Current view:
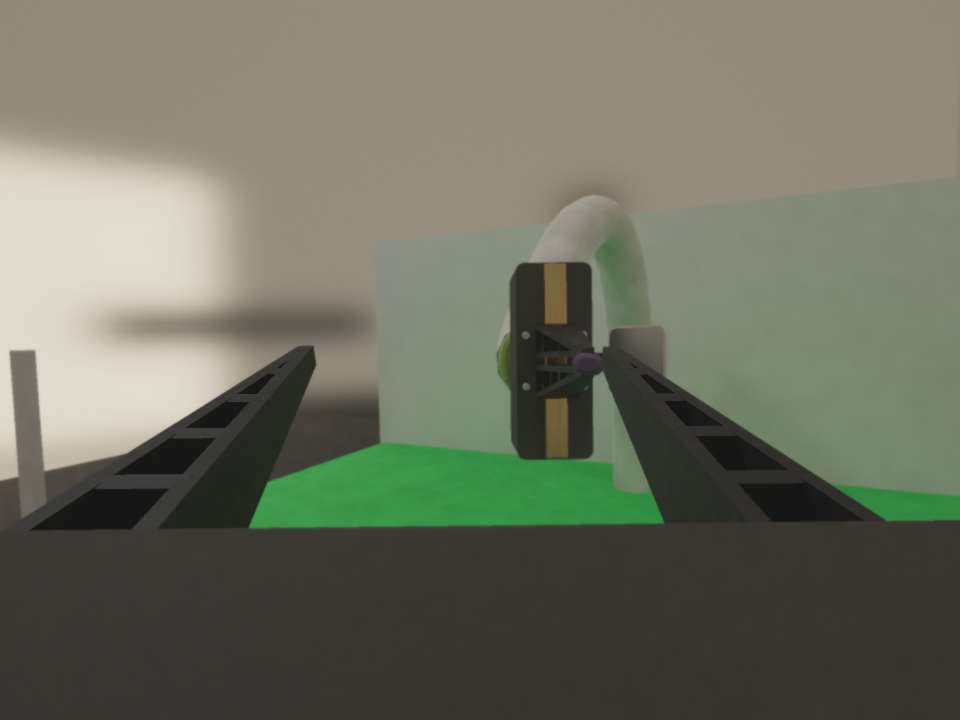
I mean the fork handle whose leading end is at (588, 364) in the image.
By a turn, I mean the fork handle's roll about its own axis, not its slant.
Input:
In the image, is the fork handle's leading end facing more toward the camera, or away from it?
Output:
toward
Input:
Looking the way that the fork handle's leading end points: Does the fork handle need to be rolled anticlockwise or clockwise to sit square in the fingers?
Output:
clockwise
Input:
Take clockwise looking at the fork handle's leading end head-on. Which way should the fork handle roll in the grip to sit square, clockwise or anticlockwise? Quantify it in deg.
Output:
8 deg anticlockwise
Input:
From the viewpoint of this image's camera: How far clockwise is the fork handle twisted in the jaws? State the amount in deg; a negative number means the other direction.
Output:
8
